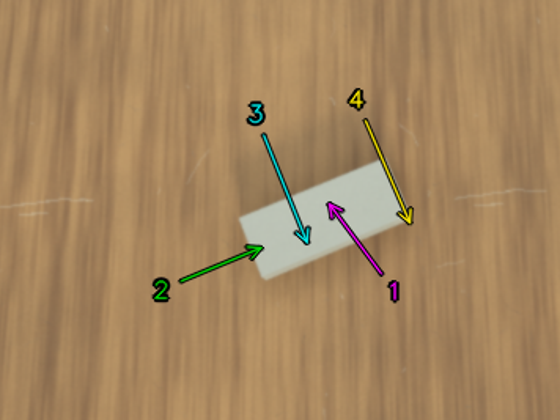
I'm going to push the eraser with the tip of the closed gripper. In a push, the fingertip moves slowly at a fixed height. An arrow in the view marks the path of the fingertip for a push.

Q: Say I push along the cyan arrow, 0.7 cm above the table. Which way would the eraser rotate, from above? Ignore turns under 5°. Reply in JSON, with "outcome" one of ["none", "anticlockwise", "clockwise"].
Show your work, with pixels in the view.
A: The push goes from (263, 135) to (306, 242).
In the view, it goes mostly down.
The center of mass is at (325, 219).
The push's line passes left of the center of mass.
Pushing down, left of the center of mass, turns it counterclockwise.
Answer: {"outcome": "anticlockwise"}
